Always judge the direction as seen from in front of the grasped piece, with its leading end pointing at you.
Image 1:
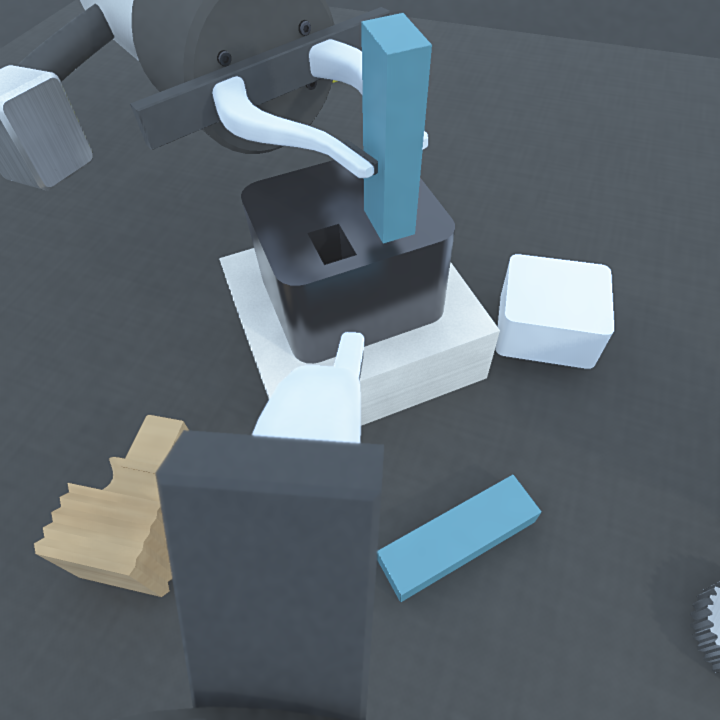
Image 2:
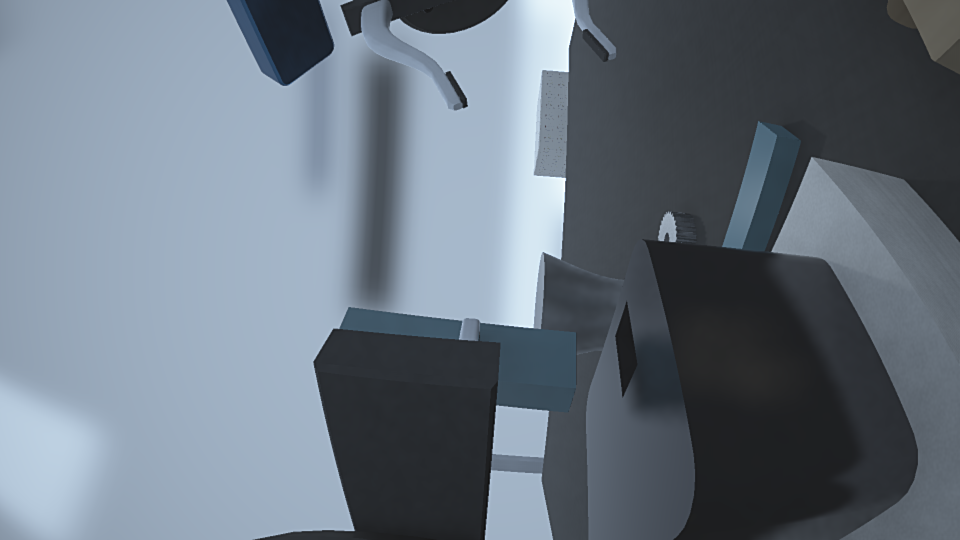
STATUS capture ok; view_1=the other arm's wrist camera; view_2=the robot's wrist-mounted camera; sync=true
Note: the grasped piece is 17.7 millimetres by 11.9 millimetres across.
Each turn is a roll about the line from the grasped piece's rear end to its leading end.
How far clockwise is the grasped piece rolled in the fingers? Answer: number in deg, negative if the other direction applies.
-17

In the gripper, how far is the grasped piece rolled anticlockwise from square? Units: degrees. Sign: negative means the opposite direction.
+17
